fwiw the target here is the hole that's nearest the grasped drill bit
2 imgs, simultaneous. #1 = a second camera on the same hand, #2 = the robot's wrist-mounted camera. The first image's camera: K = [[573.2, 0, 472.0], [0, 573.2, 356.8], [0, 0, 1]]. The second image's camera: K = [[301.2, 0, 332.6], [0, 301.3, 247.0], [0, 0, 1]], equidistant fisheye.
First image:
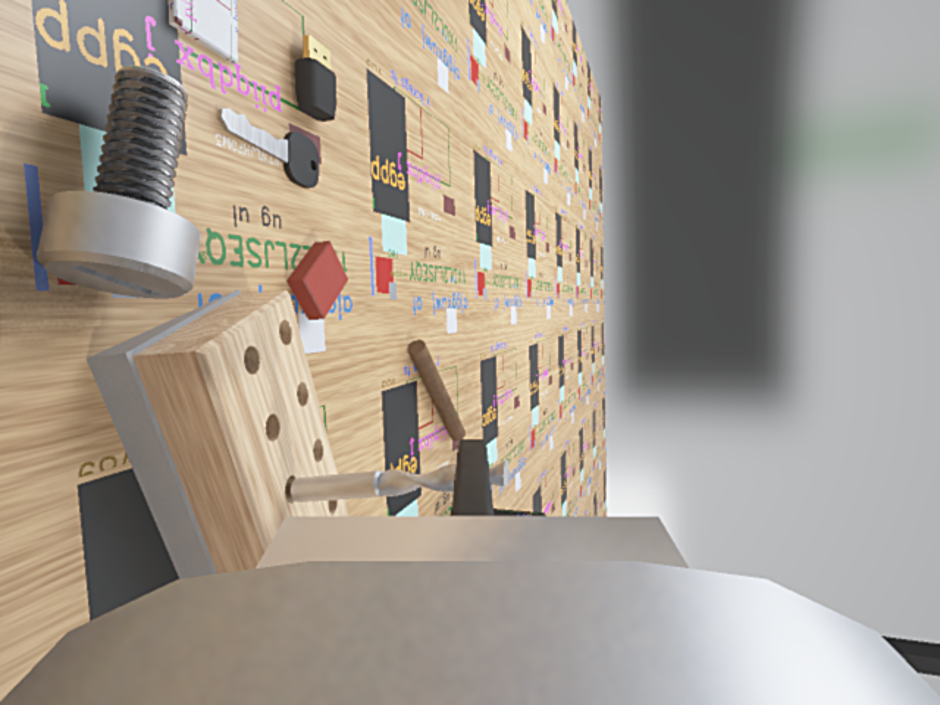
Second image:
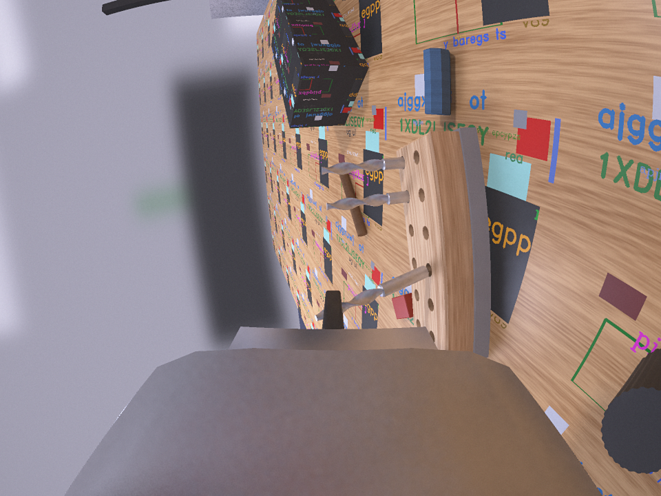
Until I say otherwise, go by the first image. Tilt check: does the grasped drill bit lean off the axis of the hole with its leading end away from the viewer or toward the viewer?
Away
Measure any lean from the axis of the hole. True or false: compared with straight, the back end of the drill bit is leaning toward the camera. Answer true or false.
true
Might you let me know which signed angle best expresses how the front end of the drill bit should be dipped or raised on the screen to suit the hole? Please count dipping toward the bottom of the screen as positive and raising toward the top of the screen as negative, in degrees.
-2°
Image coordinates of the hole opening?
(292, 489)
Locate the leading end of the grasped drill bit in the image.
(297, 490)
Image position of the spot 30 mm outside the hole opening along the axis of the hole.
(385, 486)
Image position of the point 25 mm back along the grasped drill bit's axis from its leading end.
(366, 484)
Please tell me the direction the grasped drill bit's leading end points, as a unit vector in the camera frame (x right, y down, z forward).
[-0.91, 0.15, 0.39]
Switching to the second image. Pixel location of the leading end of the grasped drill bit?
(425, 270)
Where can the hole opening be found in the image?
(428, 269)
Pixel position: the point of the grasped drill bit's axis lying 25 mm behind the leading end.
(389, 287)
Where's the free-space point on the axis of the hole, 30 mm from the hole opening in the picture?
(379, 279)
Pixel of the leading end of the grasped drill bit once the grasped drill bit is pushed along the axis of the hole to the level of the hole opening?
(429, 270)
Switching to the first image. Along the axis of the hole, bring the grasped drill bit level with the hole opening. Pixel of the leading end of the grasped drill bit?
(291, 490)
